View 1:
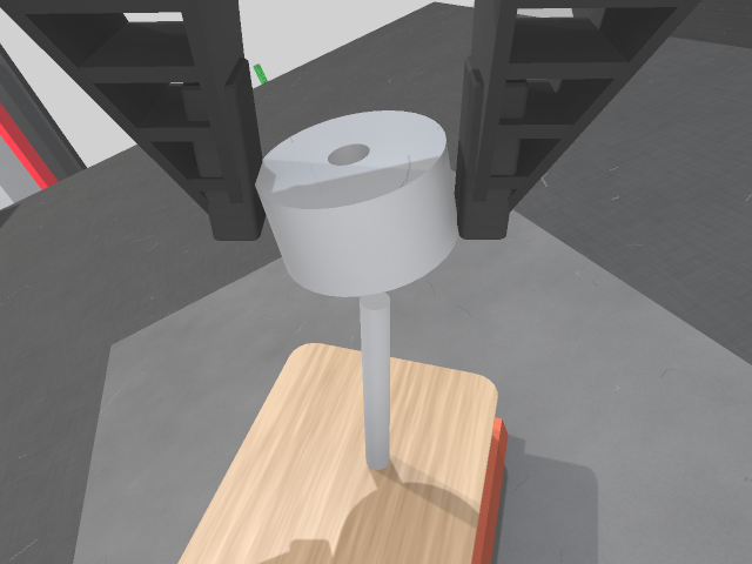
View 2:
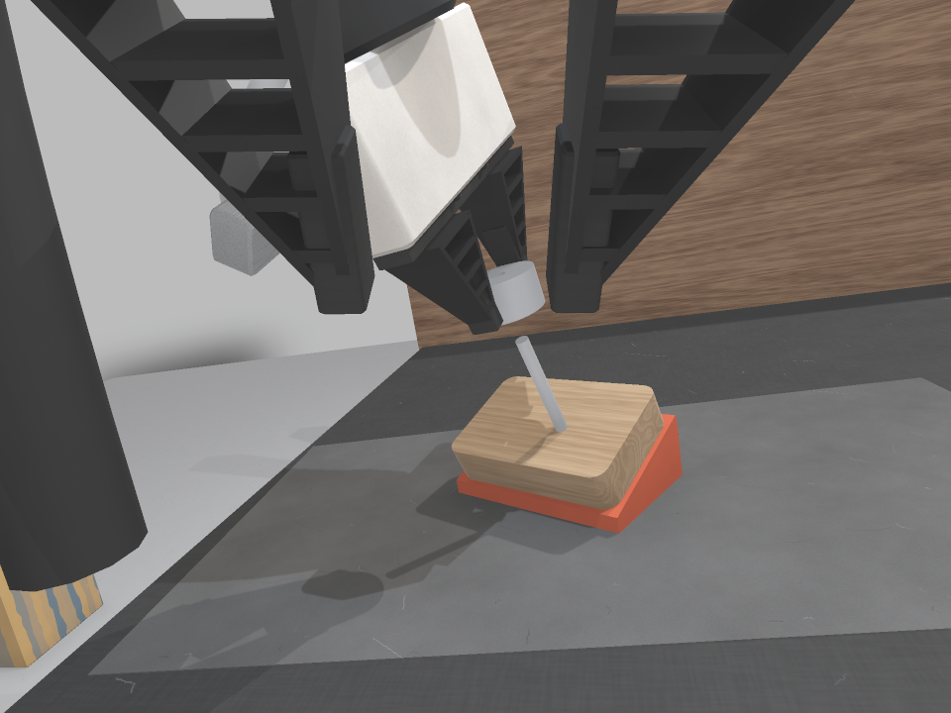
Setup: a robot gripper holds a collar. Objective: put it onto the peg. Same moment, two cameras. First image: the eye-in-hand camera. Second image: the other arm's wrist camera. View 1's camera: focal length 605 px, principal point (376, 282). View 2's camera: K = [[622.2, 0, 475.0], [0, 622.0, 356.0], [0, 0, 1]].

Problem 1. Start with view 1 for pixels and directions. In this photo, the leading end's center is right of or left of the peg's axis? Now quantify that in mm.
Left, 0.6 mm
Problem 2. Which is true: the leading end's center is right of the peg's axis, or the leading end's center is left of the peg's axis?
Left
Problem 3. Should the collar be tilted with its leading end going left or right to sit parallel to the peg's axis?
Left
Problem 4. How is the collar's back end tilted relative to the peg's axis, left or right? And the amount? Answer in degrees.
Left, 11.0 degrees
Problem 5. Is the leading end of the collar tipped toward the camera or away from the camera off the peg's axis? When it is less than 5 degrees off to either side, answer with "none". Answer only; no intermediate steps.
none
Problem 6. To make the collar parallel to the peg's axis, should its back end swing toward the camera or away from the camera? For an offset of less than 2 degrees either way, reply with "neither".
neither
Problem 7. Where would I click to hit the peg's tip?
(374, 299)
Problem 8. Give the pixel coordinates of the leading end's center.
(370, 239)
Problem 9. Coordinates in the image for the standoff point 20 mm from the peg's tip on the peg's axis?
(373, 224)
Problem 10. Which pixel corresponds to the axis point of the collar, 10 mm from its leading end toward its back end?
(359, 197)
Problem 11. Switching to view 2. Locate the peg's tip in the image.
(521, 339)
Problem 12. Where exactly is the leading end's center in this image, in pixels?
(509, 312)
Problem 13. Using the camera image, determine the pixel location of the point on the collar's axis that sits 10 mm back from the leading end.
(503, 293)
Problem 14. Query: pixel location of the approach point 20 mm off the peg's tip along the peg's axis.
(506, 306)
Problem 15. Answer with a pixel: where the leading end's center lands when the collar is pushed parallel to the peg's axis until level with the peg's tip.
(521, 338)
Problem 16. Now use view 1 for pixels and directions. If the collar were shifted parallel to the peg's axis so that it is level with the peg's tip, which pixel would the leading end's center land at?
(372, 299)
